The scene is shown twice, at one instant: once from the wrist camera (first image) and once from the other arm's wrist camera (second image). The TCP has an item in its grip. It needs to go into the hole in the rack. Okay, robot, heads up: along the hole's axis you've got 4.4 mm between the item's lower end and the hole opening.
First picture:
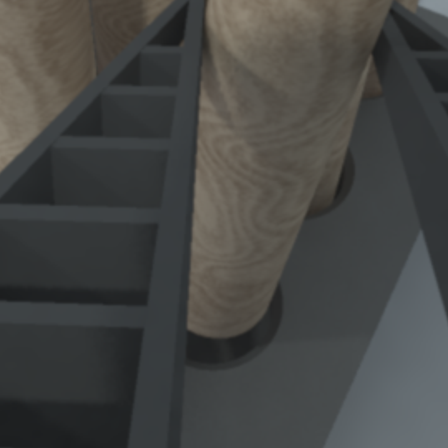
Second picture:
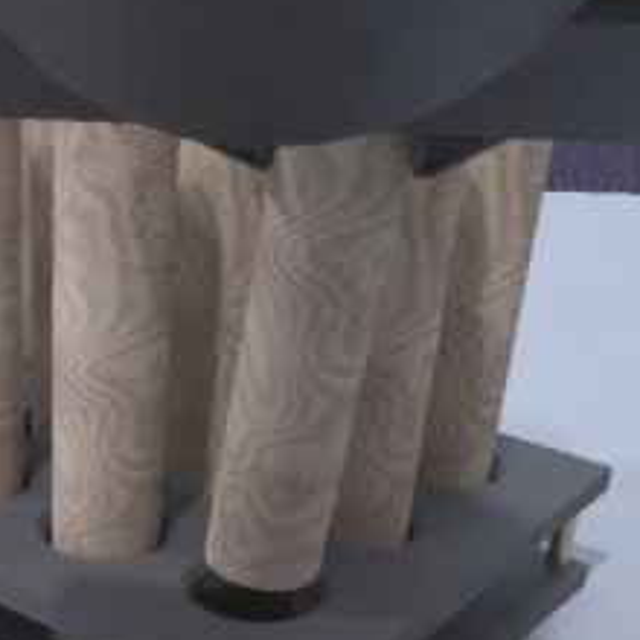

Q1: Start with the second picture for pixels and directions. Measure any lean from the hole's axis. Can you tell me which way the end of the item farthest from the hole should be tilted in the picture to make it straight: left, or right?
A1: Left

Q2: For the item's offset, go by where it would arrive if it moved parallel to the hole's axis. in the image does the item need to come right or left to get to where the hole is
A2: left

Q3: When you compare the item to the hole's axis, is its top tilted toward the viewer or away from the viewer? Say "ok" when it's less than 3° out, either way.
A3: ok

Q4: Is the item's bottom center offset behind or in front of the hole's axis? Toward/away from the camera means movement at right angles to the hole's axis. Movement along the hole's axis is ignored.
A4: Behind

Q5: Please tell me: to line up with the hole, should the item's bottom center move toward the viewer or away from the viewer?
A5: Toward

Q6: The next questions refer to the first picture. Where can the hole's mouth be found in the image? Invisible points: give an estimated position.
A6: (211, 299)

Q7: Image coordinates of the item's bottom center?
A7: (215, 283)

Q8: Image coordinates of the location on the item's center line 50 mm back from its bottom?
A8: (258, 132)

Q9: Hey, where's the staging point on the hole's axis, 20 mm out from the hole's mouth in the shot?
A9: (215, 250)

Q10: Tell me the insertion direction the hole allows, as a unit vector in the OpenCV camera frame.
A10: [0.00, 0.64, 0.77]

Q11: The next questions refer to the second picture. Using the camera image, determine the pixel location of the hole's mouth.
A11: (255, 584)

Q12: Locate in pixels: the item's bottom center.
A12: (261, 560)

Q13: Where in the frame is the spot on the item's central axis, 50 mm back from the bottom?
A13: (315, 292)

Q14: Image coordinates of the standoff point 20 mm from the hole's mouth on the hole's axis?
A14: (265, 485)

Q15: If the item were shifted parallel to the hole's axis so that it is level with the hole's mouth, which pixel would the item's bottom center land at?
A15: (259, 582)

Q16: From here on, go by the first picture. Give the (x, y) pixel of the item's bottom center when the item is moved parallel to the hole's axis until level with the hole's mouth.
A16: (214, 293)
